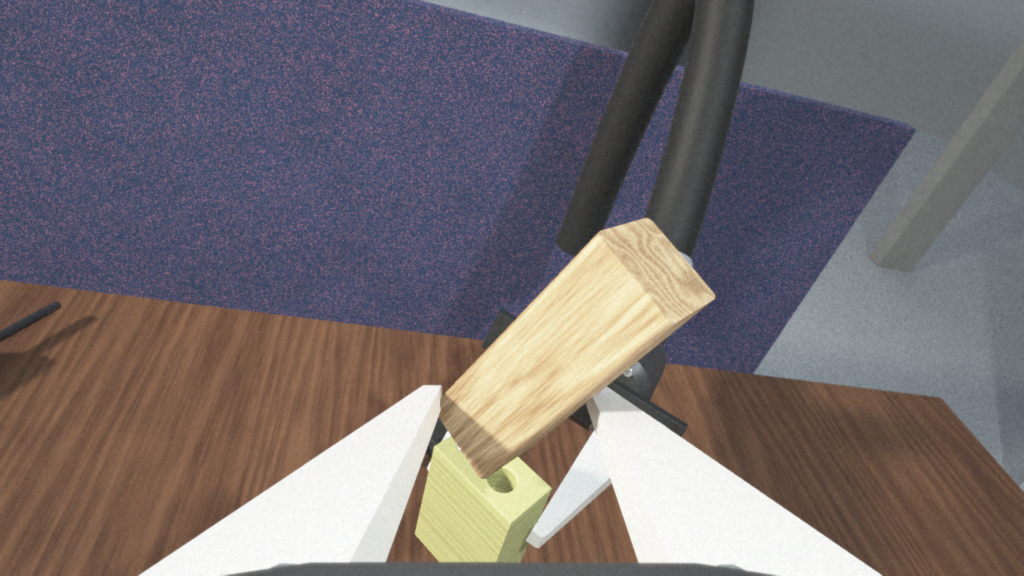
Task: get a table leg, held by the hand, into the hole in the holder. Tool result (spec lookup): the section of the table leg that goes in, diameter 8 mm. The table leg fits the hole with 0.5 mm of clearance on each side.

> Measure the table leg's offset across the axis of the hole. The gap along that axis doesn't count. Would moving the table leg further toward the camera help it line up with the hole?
No

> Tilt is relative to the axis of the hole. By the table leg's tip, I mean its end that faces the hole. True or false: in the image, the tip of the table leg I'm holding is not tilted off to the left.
False

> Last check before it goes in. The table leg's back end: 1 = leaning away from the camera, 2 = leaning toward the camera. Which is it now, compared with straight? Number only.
2

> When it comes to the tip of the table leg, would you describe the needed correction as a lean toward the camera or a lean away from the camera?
Toward

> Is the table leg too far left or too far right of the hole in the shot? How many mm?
Left, 13.5 mm
